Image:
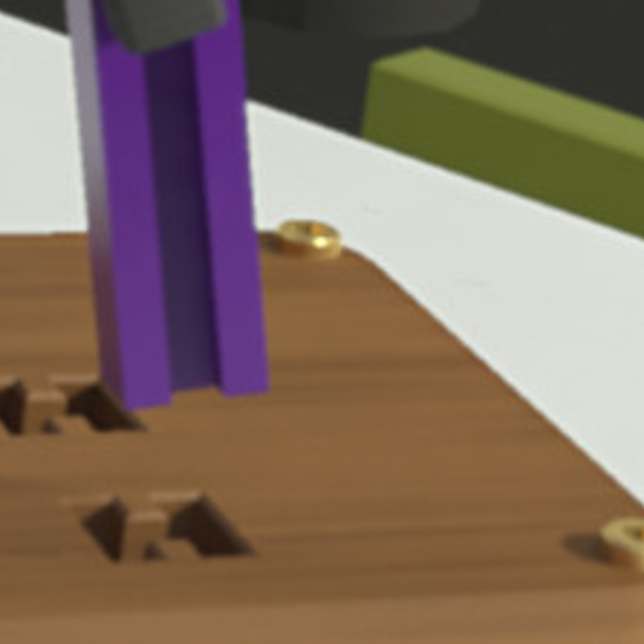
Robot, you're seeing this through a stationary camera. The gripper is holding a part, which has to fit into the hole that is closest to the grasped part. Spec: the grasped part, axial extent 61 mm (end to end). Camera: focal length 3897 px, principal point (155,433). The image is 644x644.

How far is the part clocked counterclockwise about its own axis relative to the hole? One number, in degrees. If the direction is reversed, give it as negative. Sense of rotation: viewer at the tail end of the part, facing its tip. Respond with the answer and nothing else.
-9.6
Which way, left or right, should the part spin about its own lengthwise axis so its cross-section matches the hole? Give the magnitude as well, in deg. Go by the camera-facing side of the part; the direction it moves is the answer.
right, 9.6°
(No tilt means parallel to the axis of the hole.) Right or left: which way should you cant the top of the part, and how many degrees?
Right, 11.7 degrees
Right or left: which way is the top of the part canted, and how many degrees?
Left, 11.7 degrees
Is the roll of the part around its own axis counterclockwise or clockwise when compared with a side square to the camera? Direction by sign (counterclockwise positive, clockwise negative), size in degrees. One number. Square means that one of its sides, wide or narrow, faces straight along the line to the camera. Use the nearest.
10.1
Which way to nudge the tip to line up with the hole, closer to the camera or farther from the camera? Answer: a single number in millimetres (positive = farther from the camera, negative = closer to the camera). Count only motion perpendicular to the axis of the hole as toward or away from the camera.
3
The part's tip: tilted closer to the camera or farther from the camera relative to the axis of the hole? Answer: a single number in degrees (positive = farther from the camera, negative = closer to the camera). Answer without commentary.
-6.6
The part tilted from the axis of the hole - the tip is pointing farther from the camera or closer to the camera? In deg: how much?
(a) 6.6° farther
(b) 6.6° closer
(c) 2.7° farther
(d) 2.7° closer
b
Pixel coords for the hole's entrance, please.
(157,526)
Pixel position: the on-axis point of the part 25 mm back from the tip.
(156,66)
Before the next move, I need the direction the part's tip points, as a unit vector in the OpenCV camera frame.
[0.08, 0.96, 0.26]
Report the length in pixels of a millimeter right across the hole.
12.6
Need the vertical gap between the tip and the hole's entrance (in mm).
13 mm
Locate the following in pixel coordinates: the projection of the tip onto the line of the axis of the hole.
(177,368)
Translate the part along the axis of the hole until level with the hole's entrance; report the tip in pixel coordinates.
(163,543)
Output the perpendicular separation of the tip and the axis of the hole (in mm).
3 mm
